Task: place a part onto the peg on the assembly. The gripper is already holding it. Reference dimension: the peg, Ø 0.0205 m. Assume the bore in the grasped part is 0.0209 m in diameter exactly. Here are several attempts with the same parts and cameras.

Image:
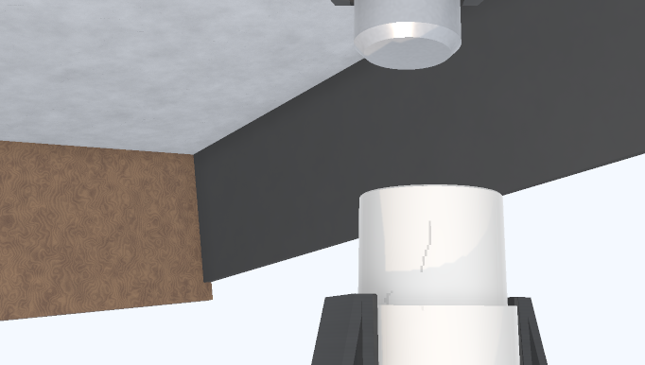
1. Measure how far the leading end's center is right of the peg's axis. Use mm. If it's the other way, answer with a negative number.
3.9
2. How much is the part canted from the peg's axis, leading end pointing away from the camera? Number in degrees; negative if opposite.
0
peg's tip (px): (407, 54)
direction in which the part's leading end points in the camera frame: [0.01, -0.97, 0.25]

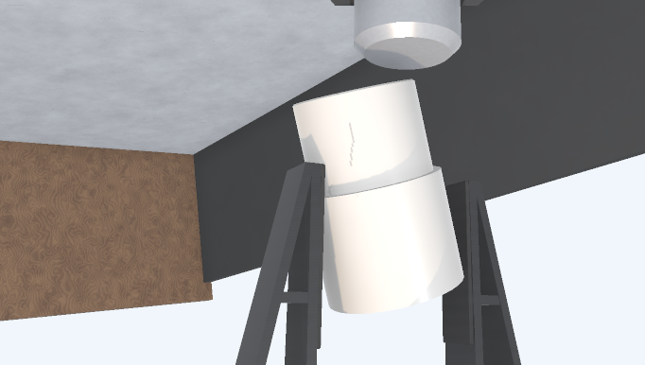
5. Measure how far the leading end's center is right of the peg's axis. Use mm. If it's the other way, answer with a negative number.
-10.4
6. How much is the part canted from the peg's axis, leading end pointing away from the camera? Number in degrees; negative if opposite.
-17
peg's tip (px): (407, 54)
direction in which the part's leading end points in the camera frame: [-0.21, -0.98, -0.04]

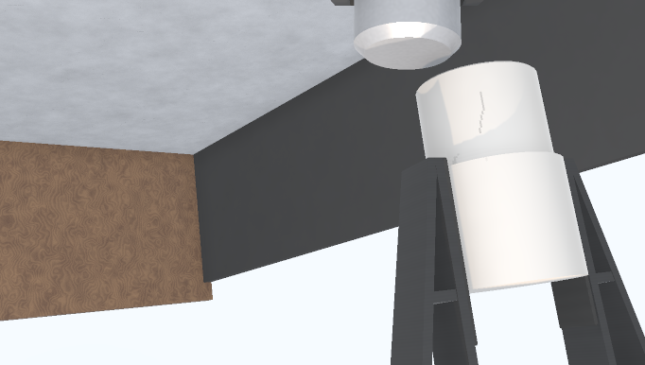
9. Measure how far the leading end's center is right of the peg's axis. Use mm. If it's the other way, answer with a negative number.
13.2
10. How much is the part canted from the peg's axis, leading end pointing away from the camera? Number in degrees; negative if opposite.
1
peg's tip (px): (407, 54)
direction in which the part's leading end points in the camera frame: [-0.13, -0.95, 0.27]
